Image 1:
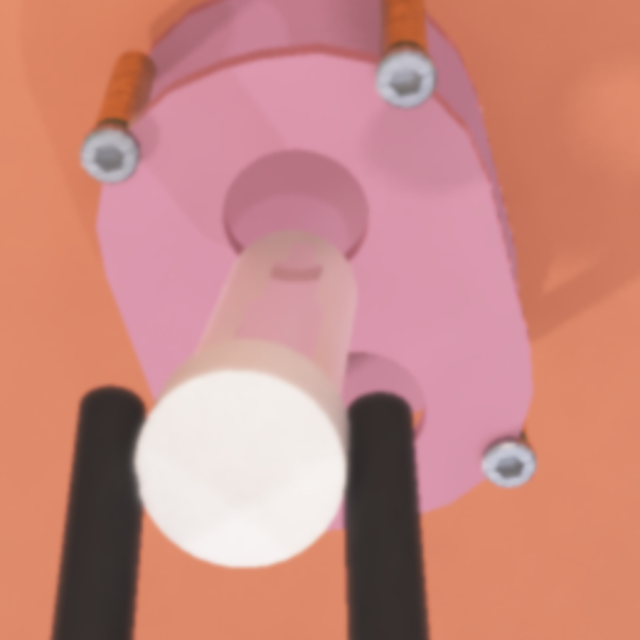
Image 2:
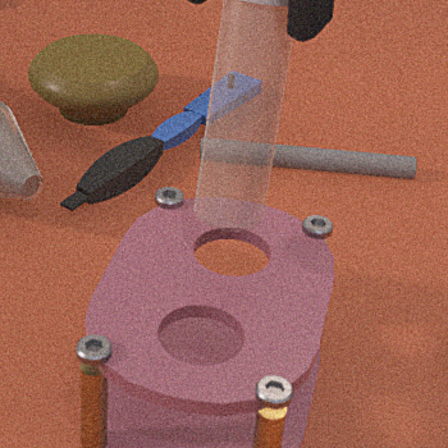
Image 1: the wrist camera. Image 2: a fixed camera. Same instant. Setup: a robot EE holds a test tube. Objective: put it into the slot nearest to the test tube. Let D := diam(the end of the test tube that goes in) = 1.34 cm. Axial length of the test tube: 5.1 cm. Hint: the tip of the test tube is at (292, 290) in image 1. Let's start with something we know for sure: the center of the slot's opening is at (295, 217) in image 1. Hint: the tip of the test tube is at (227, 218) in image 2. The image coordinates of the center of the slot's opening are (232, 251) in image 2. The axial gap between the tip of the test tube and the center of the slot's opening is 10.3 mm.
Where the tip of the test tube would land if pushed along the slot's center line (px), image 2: (224, 259)
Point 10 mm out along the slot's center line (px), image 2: (235, 210)
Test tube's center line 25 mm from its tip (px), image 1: (270, 364)

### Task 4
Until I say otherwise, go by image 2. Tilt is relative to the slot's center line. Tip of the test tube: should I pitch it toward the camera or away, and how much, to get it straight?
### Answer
Away, 13°

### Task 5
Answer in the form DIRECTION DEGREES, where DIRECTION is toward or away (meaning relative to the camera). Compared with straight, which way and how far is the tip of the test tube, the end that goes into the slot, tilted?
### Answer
toward 13

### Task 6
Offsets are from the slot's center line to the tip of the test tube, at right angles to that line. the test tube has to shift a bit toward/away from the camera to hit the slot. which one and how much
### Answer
away, 3 mm

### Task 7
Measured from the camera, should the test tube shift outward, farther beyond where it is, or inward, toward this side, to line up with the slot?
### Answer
Outward
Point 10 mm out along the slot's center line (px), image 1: (292, 260)

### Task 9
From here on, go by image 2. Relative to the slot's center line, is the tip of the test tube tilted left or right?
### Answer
Left

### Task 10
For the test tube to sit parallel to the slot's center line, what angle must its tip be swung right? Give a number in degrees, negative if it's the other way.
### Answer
3
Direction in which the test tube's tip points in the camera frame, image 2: [-0.11, 0.93, 0.35]

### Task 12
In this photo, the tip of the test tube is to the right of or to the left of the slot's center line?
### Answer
Left

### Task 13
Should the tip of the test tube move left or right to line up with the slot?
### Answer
Right
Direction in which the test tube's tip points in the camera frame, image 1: [0.09, -0.33, 0.94]
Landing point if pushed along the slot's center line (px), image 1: (296, 245)

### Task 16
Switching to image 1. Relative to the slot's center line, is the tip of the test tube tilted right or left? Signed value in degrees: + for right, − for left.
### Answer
3

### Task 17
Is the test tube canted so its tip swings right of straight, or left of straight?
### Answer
Right
